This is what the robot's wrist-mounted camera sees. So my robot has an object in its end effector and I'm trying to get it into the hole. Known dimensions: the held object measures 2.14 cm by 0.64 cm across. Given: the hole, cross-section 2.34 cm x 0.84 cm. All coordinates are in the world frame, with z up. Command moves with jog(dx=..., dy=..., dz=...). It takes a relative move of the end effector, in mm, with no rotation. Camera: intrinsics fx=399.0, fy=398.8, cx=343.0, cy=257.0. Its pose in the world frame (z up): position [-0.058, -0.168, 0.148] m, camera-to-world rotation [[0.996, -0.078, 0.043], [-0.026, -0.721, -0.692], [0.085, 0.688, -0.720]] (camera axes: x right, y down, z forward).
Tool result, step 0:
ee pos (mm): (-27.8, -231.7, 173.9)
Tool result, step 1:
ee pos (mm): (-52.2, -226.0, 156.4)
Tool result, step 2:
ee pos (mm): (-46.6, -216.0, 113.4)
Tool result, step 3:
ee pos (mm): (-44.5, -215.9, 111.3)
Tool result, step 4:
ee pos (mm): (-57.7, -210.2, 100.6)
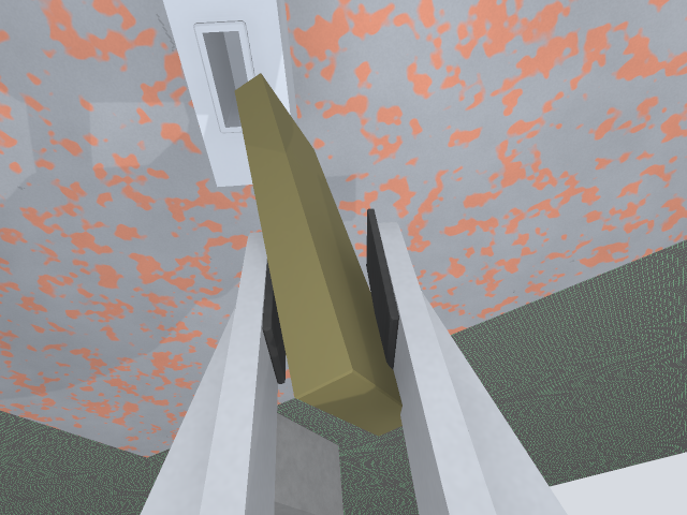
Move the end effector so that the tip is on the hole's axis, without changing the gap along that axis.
jog(dx=-12.2, dy=1.2, dz=0.0)
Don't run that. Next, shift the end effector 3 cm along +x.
jog(dx=30.0, dy=0.0, dz=0.0)
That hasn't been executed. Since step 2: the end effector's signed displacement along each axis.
(-11.1, 5.8, -12.8)
